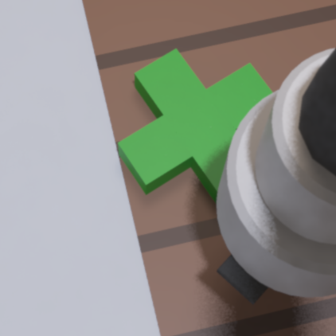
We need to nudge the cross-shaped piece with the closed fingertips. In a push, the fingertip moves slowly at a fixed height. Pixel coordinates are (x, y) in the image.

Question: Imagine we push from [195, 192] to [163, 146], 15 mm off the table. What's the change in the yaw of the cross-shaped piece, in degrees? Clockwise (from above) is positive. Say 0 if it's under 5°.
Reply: 21
